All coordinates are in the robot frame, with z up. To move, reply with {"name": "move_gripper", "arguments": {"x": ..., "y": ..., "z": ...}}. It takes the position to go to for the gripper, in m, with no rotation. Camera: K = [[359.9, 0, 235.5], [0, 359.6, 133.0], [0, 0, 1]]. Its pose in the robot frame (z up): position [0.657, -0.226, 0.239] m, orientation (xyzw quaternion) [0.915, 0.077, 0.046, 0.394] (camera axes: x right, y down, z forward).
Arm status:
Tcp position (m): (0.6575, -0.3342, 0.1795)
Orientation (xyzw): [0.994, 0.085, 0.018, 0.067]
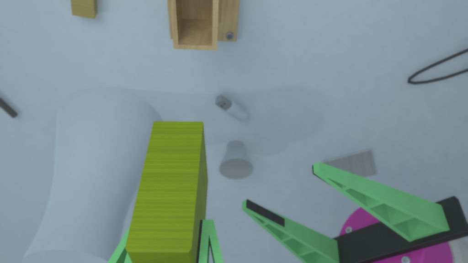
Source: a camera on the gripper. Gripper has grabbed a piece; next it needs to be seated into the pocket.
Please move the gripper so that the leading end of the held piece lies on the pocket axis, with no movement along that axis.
{"name": "move_gripper", "arguments": {"x": 0.6561, "y": -0.3210, "z": 0.1795}}
